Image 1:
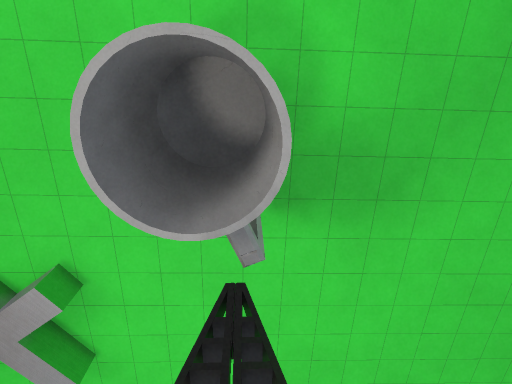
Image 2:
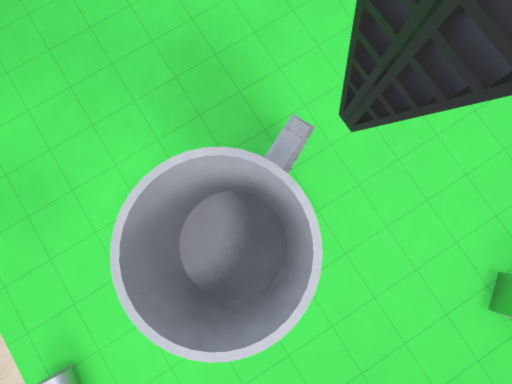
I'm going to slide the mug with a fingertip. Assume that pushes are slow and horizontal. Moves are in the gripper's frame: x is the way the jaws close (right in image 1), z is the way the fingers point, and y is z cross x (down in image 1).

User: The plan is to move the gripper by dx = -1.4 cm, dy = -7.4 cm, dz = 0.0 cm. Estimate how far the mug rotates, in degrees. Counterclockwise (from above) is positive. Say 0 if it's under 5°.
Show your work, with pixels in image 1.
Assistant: The push goes from [235, 290] to [202, 162].
In image 1, it goes mostly up.
The center of mass is at [208, 133]. Projected to the push's height, it's at [199, 147].
The push's line passes through the center of mass.
Pushing up, through the center of mass, slides it with almost no turn.
Answer: 0

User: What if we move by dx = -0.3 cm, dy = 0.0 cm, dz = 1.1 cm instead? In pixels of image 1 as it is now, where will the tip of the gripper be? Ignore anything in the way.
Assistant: [230, 277]

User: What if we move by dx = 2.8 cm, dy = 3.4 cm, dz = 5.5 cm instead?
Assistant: [274, 276]

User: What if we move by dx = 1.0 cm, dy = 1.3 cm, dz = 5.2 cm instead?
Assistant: [251, 256]

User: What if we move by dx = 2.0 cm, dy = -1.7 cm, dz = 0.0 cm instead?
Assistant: [272, 263]

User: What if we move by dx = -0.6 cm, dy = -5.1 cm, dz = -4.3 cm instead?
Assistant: [211, 255]

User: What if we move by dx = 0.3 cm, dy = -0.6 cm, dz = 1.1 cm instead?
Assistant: [240, 269]
